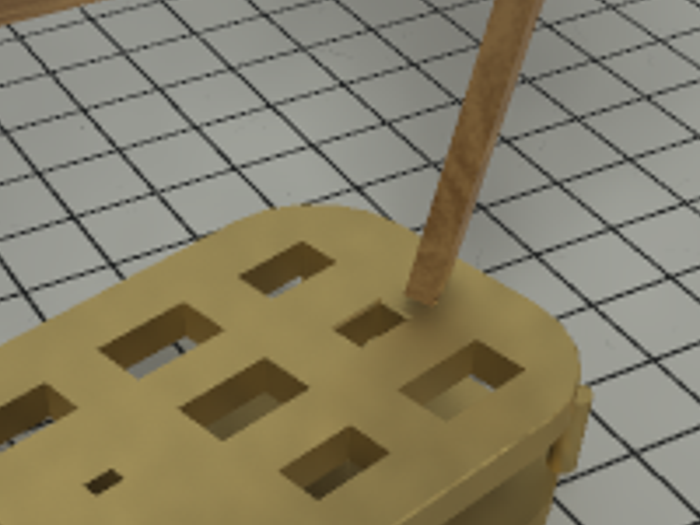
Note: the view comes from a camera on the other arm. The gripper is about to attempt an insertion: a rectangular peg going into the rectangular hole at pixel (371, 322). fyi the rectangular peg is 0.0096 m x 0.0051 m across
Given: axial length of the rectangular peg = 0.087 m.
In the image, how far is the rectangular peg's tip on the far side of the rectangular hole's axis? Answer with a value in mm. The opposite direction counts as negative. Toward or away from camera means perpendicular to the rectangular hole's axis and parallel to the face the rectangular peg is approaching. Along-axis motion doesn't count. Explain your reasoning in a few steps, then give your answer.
Lower end at (428, 284), rectangular hole at (371, 322)
Gap along the axis ≈ 1.0 mm
Pushed straight in, it lands at (427, 289)
Its miss has a component of 36.4 px further from the camera
Scale that way ≈ 3.85 px/mm
Offset = 36.4 / 3.85 = 9.5 mm
Answer: 9.5
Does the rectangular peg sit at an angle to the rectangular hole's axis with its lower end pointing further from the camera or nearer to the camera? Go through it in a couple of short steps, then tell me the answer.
If it were straight, the rectangular peg would be seen about 56° from end-on
It's seen about 53° from end-on
Its upper end leans 56 - 53 = 3° nearer to the camera, so its lower end points further from the camera
Answer: further
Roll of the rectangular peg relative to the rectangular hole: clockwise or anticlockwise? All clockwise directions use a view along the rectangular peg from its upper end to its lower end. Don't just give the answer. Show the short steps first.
Across its lower end, its midline runs from (413, 278) to (442, 289)
Matched to the rectangular hole, that would run from (416, 274) to (439, 293)
So it's rolled about 25° anticlockwise
Answer: anticlockwise
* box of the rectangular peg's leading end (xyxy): [403, 261, 451, 307]
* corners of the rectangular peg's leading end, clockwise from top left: (422, 261), (451, 272), (433, 307), (403, 295)
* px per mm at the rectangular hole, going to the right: 6.4
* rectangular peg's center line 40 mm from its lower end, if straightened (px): (456, 29)
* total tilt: 10°
